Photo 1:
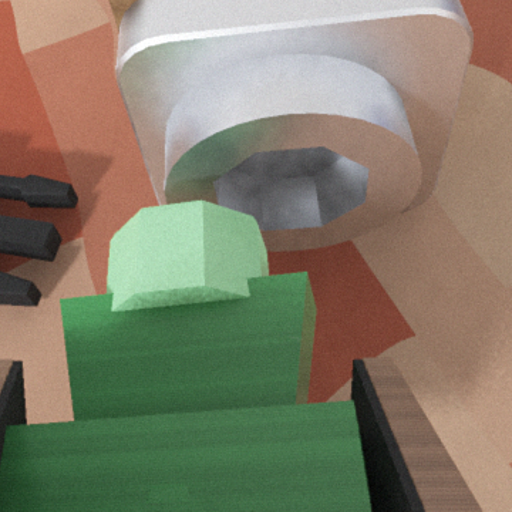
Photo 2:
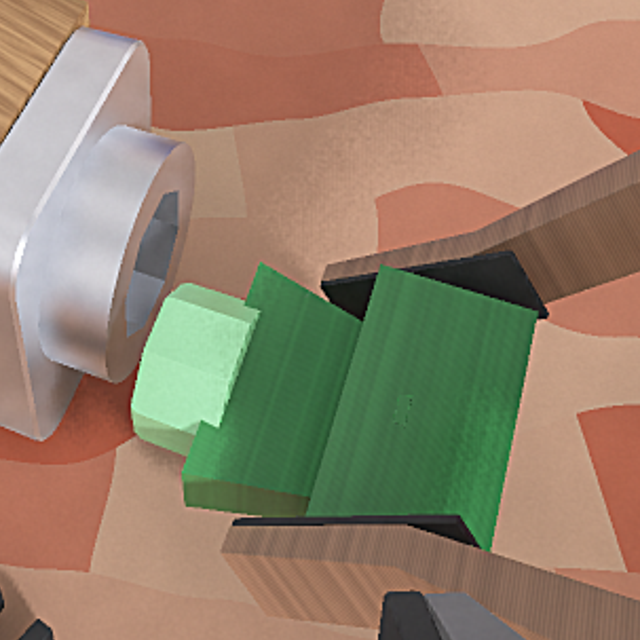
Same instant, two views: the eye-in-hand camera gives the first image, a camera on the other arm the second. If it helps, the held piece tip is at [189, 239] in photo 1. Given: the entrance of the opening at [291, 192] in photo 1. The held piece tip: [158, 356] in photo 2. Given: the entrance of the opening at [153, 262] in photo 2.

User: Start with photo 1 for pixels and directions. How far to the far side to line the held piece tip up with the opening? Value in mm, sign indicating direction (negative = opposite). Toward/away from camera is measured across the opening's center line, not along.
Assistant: -0.3

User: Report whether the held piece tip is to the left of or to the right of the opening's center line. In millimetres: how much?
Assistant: left, 19.1 mm

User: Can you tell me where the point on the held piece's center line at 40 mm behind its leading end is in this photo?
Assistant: [191, 498]

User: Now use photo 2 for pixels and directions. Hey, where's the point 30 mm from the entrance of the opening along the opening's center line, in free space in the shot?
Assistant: [307, 312]

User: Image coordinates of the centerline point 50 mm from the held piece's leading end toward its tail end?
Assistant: [447, 460]

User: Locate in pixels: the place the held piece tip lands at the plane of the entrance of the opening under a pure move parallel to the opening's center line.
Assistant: [115, 341]

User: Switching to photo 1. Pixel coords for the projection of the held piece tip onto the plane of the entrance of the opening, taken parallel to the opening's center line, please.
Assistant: [189, 198]
